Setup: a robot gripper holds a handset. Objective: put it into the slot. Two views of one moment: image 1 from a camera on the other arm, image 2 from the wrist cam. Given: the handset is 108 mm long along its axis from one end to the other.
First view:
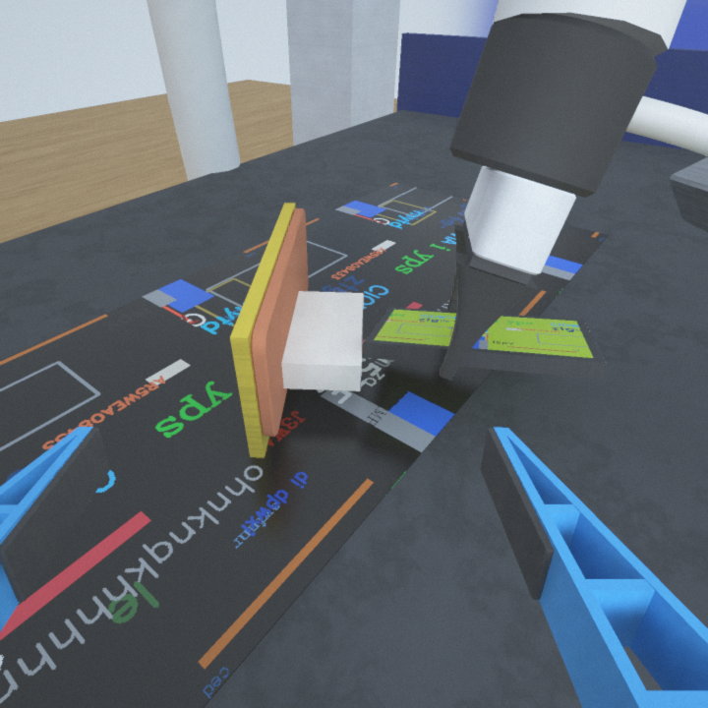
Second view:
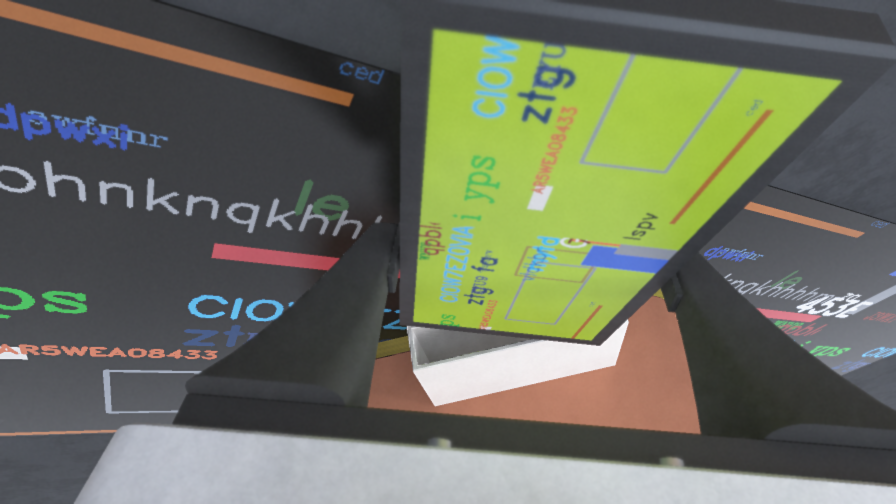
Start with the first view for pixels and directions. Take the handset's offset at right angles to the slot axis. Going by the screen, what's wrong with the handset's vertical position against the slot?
It's high
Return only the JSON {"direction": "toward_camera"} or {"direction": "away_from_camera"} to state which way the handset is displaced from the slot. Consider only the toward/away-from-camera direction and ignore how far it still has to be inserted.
{"direction": "away_from_camera"}
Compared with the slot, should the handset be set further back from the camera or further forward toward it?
Further forward
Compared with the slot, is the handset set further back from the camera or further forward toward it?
Further back
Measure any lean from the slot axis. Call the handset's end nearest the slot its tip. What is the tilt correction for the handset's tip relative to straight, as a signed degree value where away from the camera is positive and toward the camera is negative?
-14°
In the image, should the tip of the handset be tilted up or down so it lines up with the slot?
down
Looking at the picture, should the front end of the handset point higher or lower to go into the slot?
lower
